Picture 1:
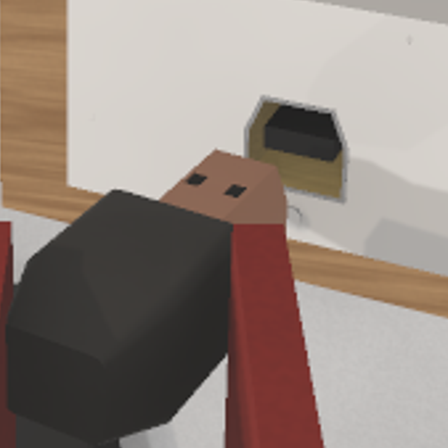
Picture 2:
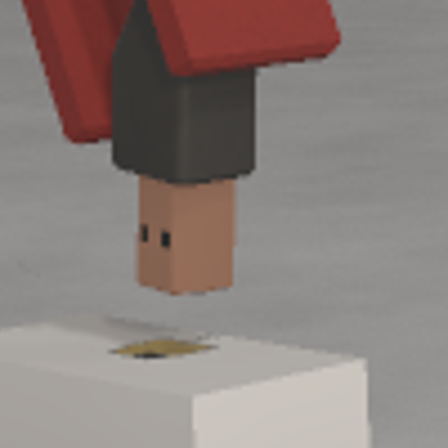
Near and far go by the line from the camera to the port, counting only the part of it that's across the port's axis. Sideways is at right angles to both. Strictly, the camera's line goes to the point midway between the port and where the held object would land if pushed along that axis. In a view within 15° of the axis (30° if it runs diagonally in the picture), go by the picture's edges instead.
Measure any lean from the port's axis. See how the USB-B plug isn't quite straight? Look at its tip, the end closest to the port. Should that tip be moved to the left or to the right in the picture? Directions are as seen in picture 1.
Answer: Left
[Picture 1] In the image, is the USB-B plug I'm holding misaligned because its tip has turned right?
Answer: Yes
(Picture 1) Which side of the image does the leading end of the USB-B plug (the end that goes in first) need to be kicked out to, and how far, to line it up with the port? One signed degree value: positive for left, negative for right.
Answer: 5°
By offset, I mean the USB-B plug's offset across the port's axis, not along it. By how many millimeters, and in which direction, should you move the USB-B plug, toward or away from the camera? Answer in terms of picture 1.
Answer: 3 mm toward the camera
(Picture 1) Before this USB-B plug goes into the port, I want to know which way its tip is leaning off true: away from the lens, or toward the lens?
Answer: Toward the lens
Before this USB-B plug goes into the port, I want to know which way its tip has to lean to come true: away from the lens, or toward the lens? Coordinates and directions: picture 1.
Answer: Away from the lens
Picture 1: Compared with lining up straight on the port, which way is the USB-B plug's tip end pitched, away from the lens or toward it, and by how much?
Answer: Toward the lens, 3°
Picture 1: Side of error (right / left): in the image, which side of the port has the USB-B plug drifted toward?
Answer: Left
